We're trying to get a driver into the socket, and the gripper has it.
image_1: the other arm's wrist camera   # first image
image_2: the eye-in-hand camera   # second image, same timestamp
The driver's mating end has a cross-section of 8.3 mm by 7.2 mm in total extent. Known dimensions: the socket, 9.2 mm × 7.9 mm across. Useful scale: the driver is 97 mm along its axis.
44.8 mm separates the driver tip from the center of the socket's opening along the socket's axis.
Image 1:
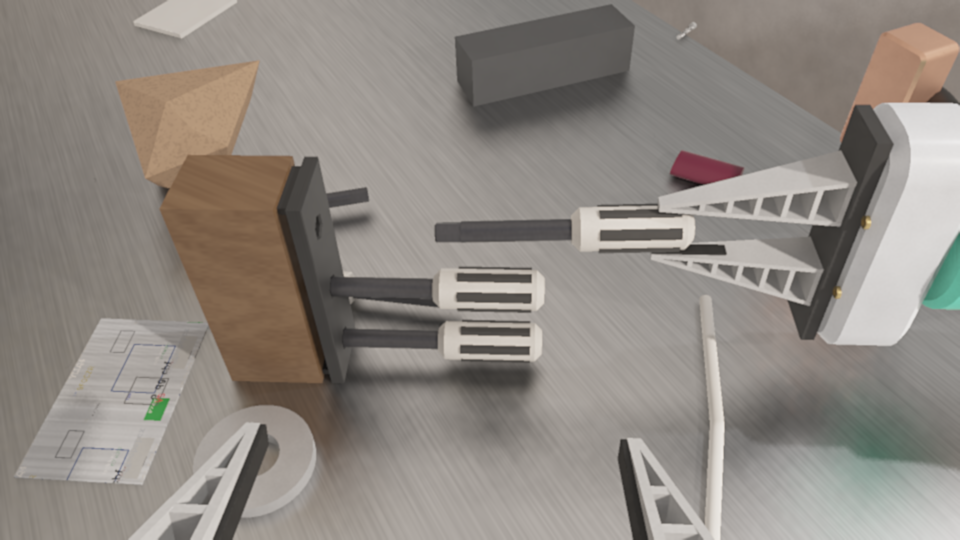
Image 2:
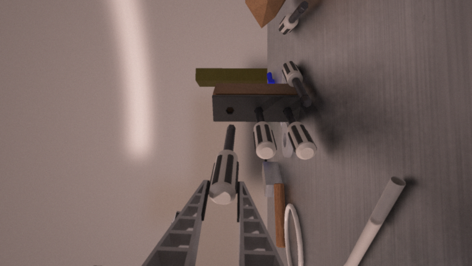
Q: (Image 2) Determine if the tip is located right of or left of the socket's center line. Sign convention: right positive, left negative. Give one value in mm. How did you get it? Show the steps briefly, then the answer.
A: Tip at (231, 127), socket at (230, 110)
Gap along the axis ≈ 44.8 mm
Pushed straight in, it lands at (232, 109)
Its miss has a component of 2.4 px right
Scale that way ≈ 0.86 px/mm
Offset = 2.4 / 0.86 = 2.8 mm
Answer: 2.8

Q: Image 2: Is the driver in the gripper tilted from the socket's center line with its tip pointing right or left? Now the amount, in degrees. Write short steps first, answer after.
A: Tip at (231, 127)
50 mm back along its center line: (227, 155)
If it were straight, that would be at (229, 156)
The difference has a component of 1.8 px left
At about 1.26 px/mm, that's 1.8 / 1.26 = 1.4 mm
Its back end leans asin(1.4 / 50) = 2° that way, so its tip points right
Answer: Right, 2°

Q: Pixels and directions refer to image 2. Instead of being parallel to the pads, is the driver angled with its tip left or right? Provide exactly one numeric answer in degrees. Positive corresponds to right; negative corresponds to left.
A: 2

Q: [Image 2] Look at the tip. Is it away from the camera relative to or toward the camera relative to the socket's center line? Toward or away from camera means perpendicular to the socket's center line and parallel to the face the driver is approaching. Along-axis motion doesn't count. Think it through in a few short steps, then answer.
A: Image 2: tip at (231, 127), socket at (230, 110)
Image 1: tip at (435, 232), socket at (318, 226)
Let g be the gap along the axis, d the offset away from image 2's camera, and s the offset to the right in image 2
s ≈ 2.8 mm
In image 2 it looks 16.4 mm out along the axis: 0.39 g + 0.92 d - 0.01 s = 16.4
In image 1 it looks 44.0 mm out along the axis: 0.97 g - 0.21 d + 0.16 s = 44.0
Solving: g = 44.7 mm, d = -1.1 mm
Answer: Toward

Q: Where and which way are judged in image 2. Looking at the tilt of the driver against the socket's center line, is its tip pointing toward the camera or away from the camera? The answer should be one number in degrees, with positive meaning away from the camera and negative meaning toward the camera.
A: 1
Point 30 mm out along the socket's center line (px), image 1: (396, 228)
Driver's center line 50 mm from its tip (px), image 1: (565, 229)
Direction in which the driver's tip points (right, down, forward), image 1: [-1.00, 0.02, 0.06]
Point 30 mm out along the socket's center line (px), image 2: (229, 122)
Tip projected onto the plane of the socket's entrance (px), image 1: (320, 230)

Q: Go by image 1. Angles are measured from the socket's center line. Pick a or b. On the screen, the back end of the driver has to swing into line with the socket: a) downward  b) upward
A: a

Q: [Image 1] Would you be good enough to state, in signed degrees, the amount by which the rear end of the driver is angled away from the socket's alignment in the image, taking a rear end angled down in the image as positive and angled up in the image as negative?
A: -2°
